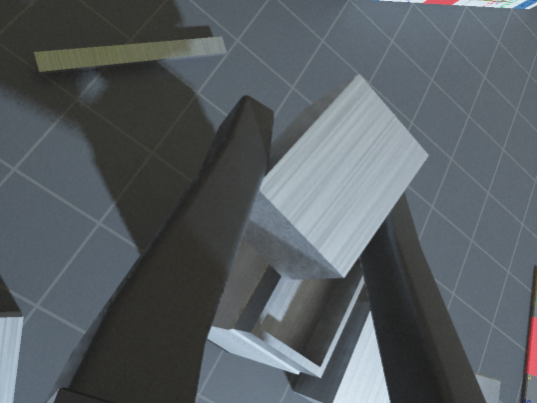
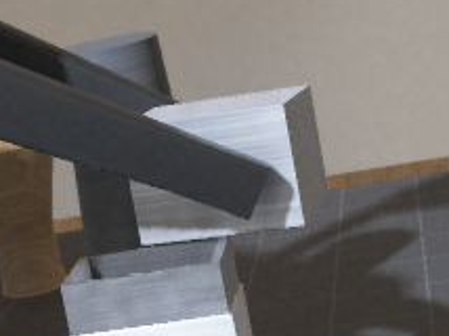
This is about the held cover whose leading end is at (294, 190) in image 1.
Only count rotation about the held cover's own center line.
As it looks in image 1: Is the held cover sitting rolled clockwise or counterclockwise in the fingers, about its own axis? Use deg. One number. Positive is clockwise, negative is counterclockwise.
19
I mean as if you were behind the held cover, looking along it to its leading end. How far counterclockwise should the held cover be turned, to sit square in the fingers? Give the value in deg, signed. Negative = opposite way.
19
